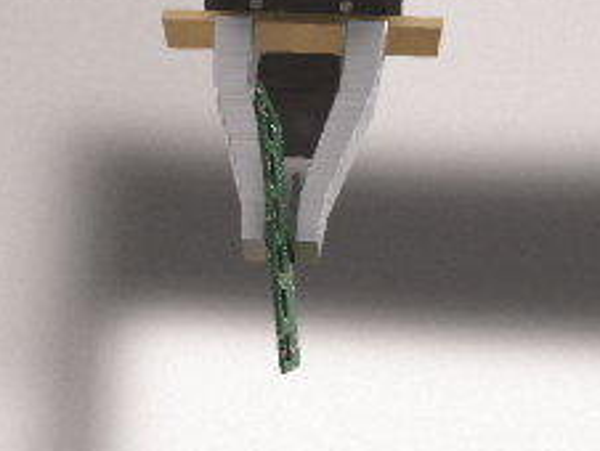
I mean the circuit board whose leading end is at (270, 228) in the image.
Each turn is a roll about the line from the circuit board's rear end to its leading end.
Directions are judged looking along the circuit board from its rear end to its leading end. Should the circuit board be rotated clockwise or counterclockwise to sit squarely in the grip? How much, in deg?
counterclockwise, 8°
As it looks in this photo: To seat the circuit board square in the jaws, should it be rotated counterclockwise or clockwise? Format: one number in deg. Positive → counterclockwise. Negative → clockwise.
-8
